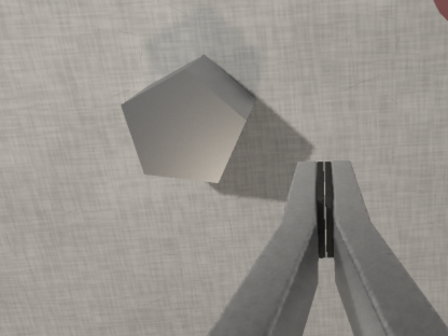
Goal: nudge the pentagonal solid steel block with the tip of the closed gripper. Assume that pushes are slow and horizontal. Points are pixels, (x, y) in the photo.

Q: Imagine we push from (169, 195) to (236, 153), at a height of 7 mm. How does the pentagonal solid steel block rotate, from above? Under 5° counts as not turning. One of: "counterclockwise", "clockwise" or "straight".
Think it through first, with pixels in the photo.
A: In the photo, it goes mostly right.
The center of mass is at (193, 119). Projected to the push's height, it's at (198, 112).
The push's line passes below the center of mass.
Pushing right, below the center of mass, turns it counterclockwise.
Answer: counterclockwise
